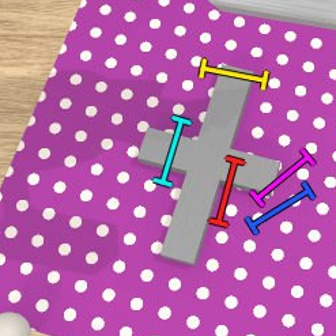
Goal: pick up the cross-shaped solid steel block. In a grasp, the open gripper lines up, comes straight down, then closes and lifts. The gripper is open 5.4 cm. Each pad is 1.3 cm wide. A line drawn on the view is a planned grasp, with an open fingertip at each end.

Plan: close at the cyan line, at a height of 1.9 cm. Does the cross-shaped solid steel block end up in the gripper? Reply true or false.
false
